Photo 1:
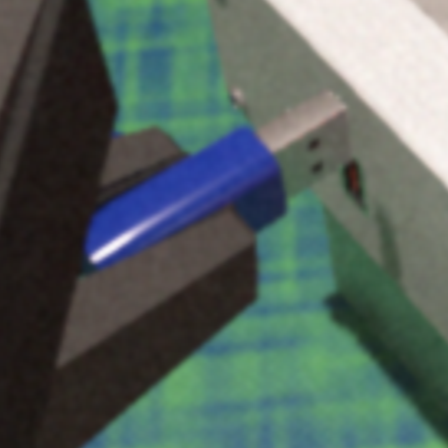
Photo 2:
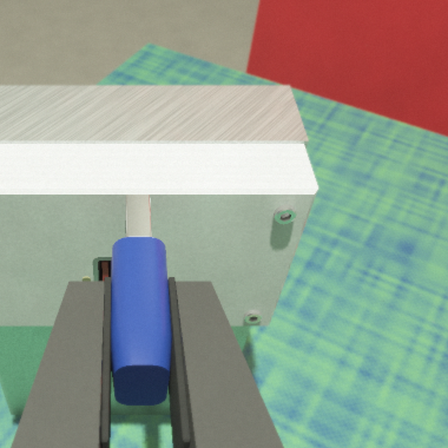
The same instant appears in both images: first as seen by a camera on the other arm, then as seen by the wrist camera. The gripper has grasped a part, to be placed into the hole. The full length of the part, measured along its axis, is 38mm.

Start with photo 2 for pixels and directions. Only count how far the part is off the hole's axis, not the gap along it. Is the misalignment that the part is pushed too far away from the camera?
No
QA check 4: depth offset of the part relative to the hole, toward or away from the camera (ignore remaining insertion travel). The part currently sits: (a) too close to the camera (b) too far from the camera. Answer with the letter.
a
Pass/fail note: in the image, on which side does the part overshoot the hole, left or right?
Right
